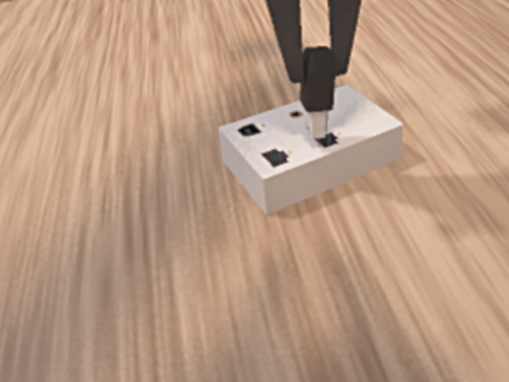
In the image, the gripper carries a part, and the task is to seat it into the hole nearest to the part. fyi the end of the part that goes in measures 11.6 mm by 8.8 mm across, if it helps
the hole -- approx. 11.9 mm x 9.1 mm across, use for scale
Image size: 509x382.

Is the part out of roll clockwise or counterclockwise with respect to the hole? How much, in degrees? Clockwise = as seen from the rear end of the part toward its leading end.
Can't tell exactly from this view: somewhere between 40.0 degrees clockwise and 9.0 degrees clockwise. A closer look or another angle would help.

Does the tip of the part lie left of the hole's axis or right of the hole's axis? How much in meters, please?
0.005 m left

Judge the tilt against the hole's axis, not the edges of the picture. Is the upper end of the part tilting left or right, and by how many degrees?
Right, 4.0 degrees
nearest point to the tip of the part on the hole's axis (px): (324, 128)

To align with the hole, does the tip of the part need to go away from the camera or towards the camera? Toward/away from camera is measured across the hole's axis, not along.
away

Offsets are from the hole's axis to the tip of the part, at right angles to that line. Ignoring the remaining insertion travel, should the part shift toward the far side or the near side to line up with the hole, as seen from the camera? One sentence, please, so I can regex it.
It should shift toward the far side.

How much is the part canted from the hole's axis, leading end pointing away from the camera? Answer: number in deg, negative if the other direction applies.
-3.3

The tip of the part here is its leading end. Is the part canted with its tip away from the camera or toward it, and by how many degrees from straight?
Tip toward the camera, 3.3°
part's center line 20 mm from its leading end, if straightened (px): (313, 97)
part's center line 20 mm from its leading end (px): (316, 96)
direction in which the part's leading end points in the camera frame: [-0.04, 0.91, 0.42]
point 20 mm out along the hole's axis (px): (324, 105)
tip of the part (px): (314, 132)
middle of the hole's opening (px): (324, 139)
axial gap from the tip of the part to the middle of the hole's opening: 0.007 m
